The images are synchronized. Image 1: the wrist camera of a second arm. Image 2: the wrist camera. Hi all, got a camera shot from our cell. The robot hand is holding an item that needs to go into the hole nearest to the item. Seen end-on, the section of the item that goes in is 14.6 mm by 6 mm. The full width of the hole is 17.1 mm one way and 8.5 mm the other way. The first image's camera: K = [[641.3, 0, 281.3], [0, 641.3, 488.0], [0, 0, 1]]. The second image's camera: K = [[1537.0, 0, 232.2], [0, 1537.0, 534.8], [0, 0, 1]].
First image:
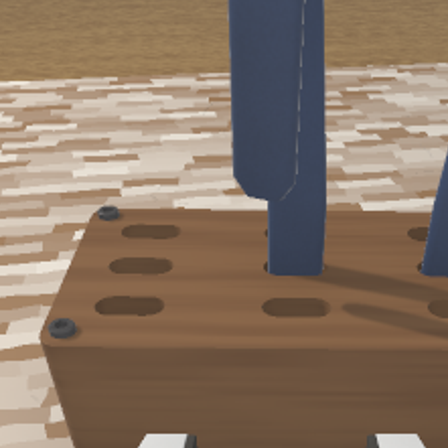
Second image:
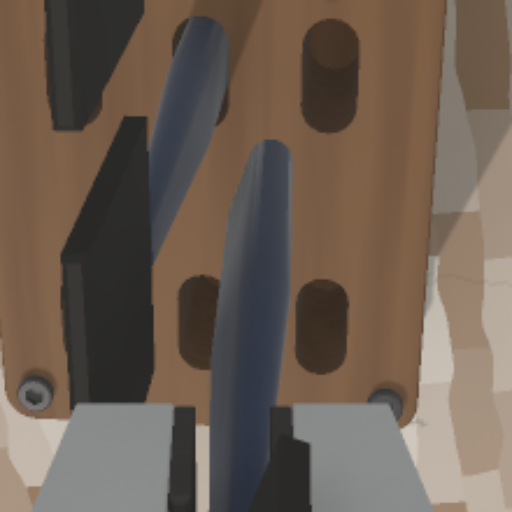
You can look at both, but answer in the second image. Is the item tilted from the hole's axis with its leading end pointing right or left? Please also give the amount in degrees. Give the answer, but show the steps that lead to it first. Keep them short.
Leading end at (260, 180)
50 mm back along its center line: (250, 325)
If it were straight, that would be at (231, 333)
The difference has a component of 18.2 px right
At about 8.92 px/mm, that's 18.2 / 8.92 = 2.0 mm
Its back end leans asin(2.0 / 50) = 2° that way, so its leading end points left
Answer: Left, 2°
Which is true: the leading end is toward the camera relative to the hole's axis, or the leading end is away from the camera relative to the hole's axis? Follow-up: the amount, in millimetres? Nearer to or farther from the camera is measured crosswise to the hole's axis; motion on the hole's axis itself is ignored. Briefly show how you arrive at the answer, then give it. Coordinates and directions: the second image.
The second image: leading end at (260, 180), hole at (329, 77)
The first image: leading end at (264, 196), hole at (296, 307)
Let g be the gap along the axis, d the offset away from the second image's camera, and s the offset to the right in the second image
s ≈ -7.6 mm
In the second image it looks 14.6 mm out along the axis: 0.28 g + 0.96 d + 0.06 s = 14.6
In the first image it looks 24.1 mm out along the axis: 0.85 g + 0.05 d - 0.53 s = 24.1
Solving: g = 23.1 mm, d = 8.9 mm
Answer: Away, 8.9 mm
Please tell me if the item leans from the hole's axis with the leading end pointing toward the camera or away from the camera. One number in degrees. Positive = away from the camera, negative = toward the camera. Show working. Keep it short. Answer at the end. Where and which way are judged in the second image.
If it were straight, the item would be seen about 20° from end-on
It's seen about 19° from end-on
Its back end leans 20 - 19 = 1° toward the camera, so its leading end points away from the camera
Answer: +1
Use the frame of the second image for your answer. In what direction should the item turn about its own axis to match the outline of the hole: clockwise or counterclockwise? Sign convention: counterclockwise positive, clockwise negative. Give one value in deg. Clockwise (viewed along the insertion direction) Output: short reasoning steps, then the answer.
Across its leading end, its midline runs from (248, 175) to (272, 184)
Matched to the hole, that would run from (247, 180) to (273, 180)
So it's rolled about 19° clockwise
Answer: +19
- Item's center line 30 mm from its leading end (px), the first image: (265, 40)
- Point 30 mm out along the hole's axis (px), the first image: (300, 181)
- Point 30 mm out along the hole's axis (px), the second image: (323, 142)
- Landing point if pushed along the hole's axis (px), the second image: (271, 128)
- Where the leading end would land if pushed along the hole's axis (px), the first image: (264, 288)
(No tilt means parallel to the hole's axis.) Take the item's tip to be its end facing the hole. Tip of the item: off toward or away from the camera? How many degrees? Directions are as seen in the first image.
Away, 2°
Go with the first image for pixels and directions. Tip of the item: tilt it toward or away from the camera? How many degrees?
Toward, 2°
